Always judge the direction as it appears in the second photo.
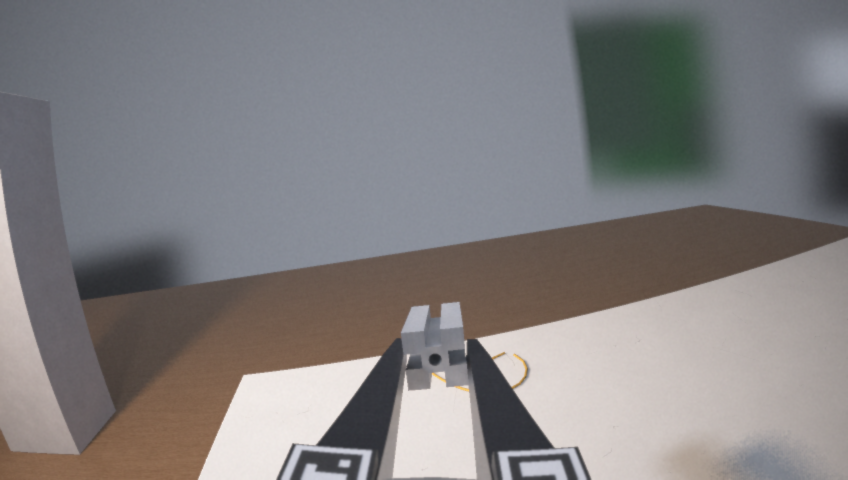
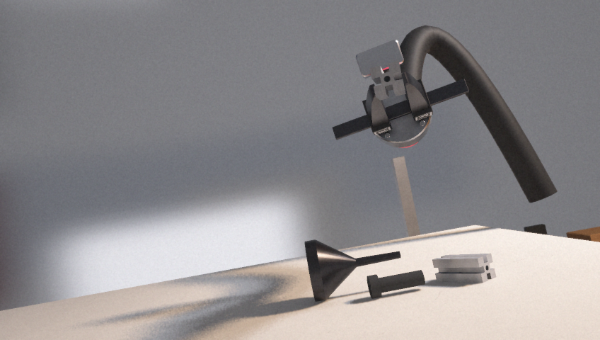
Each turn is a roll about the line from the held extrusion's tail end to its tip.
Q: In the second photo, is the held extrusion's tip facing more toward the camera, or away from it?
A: toward

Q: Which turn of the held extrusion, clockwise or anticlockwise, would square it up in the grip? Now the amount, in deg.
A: anticlockwise, 7 degrees
